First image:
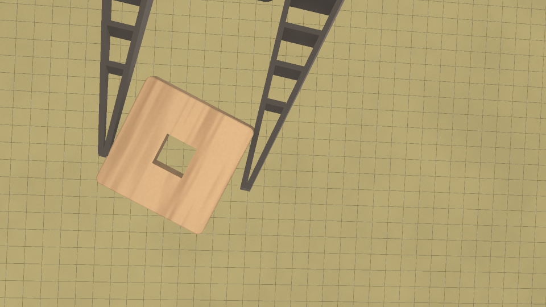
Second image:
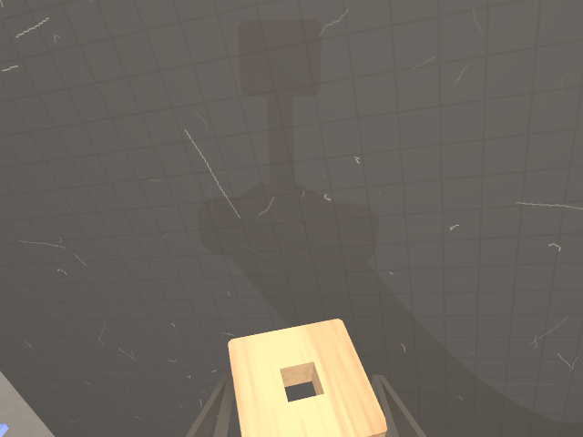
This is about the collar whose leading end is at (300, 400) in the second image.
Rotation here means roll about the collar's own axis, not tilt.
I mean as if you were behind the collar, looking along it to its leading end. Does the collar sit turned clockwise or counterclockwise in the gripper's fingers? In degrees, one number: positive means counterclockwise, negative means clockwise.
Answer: 14
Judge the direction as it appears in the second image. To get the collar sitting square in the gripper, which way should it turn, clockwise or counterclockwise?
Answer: clockwise
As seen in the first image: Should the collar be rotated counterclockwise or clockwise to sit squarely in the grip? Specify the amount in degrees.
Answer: counterclockwise, 14 degrees
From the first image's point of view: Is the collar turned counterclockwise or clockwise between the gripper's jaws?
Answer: clockwise
